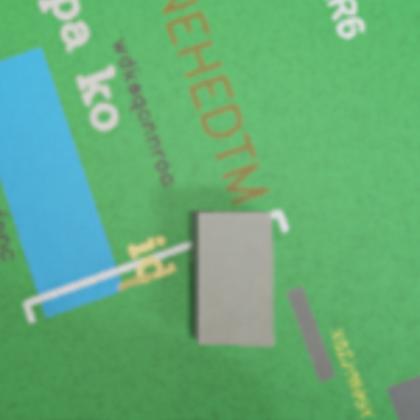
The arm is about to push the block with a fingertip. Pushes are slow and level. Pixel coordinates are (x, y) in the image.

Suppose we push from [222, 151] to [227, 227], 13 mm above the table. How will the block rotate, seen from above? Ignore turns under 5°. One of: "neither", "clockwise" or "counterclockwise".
neither
